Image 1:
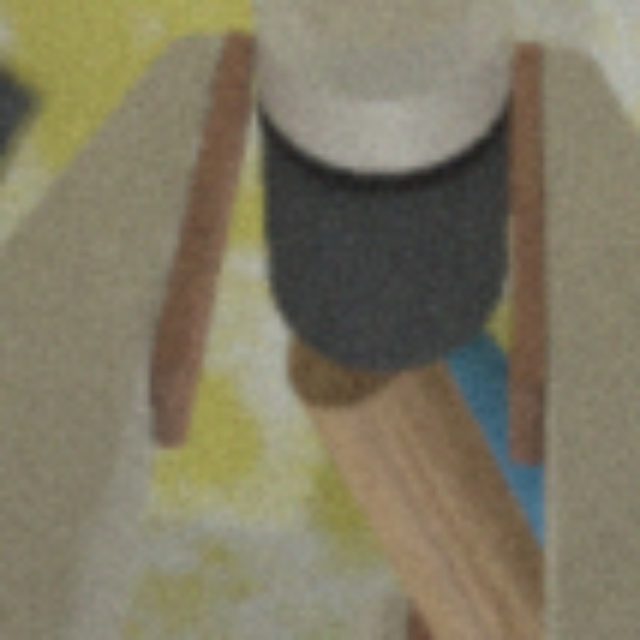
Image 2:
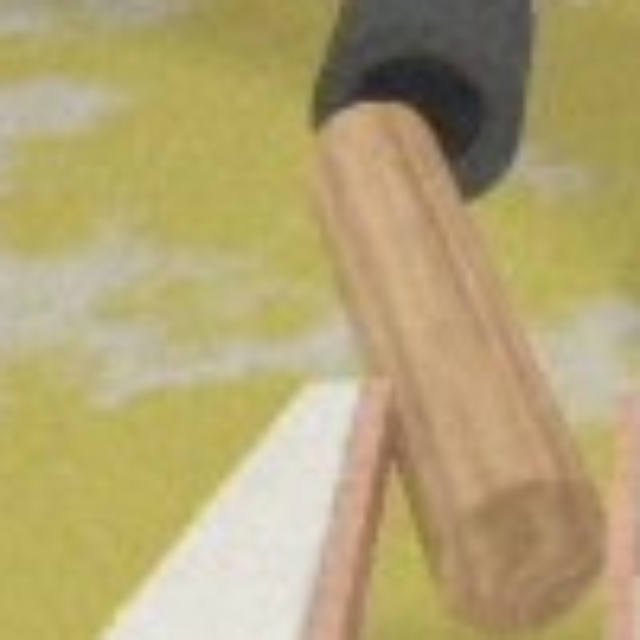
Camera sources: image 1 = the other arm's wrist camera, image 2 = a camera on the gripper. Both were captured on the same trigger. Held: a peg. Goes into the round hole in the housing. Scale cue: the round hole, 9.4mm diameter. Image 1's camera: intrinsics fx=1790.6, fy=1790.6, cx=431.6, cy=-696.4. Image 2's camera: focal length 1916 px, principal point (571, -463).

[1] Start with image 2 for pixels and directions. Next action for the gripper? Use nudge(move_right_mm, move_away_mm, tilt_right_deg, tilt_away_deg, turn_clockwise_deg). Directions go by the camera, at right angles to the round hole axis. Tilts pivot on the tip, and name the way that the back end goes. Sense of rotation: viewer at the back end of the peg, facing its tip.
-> nudge(2.5, 0.3, -20, 6, 0)
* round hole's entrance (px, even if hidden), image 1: (387, 257)
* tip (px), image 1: (351, 340)
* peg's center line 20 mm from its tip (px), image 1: (457, 535)
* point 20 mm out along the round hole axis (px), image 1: (390, 462)
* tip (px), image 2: (369, 162)
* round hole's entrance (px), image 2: (416, 119)
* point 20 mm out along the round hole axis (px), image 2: (375, 298)
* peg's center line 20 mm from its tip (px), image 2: (441, 345)
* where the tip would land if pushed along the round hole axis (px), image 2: (383, 107)
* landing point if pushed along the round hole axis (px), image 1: (349, 267)
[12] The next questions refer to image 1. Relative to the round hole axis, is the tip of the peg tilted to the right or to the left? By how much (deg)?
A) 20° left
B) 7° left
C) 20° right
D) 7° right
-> A
